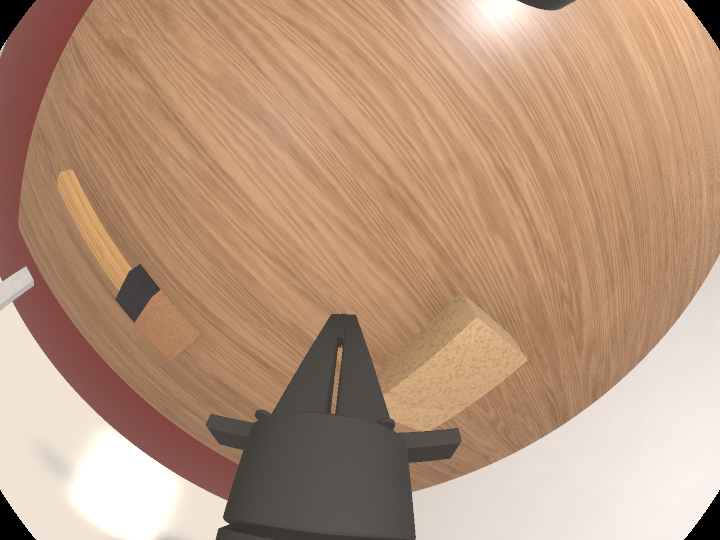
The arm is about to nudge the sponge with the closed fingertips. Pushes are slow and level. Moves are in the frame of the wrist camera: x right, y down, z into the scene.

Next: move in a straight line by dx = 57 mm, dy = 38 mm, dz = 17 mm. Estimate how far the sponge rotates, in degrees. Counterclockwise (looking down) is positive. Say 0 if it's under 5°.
0

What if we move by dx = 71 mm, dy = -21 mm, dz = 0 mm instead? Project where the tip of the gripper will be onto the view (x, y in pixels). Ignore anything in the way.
(467, 279)

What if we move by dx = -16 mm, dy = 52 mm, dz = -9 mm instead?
(316, 408)

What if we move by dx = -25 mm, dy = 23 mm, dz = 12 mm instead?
(305, 350)

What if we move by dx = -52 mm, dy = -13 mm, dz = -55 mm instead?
(201, 305)

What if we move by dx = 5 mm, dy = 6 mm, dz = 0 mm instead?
(352, 329)
